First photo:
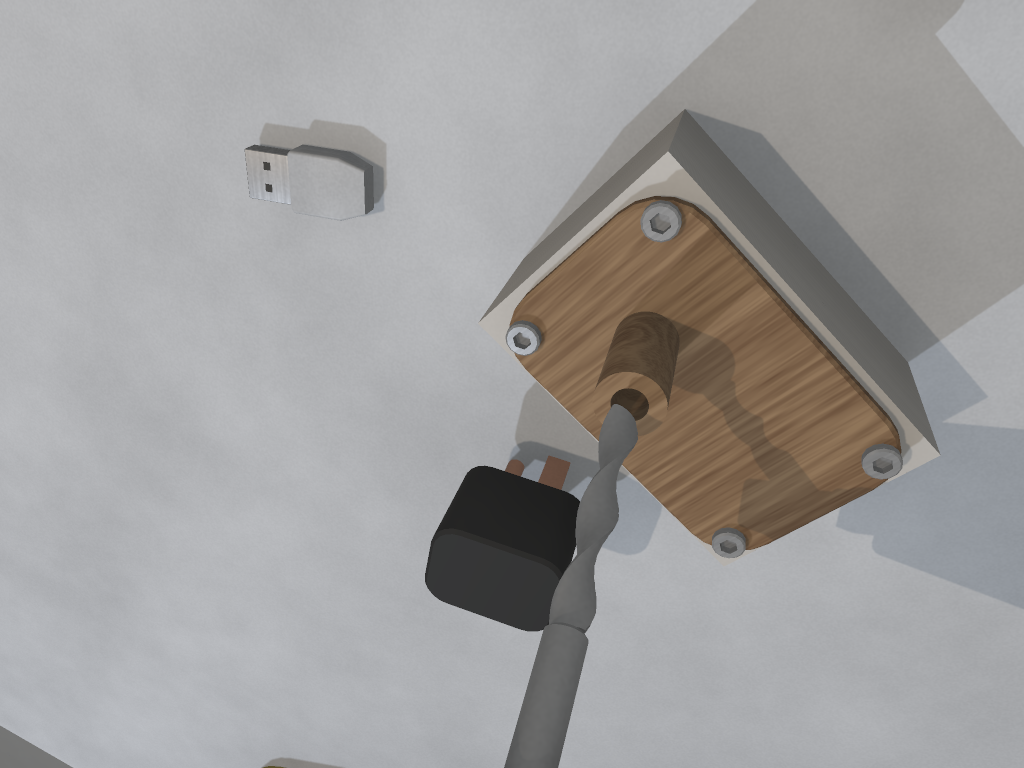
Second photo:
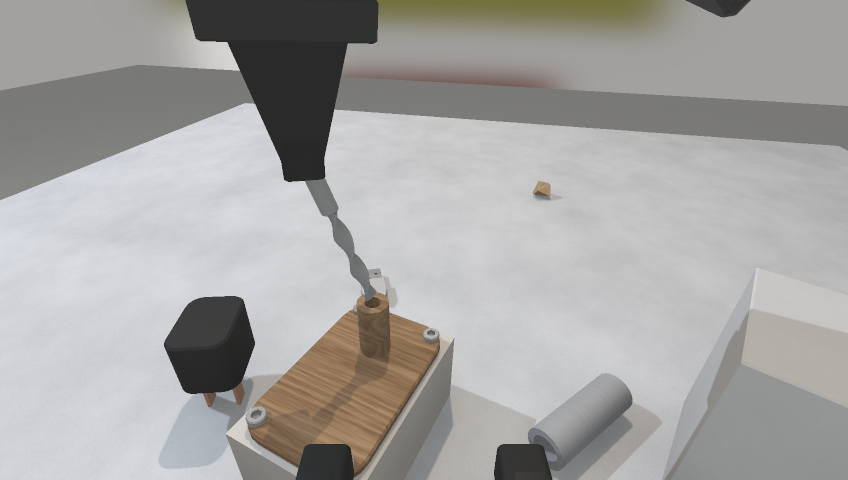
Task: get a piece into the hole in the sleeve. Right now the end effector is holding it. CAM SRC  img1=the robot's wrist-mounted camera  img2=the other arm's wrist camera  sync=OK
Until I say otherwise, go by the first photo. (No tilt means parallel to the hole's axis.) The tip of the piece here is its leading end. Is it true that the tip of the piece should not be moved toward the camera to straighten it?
Yes
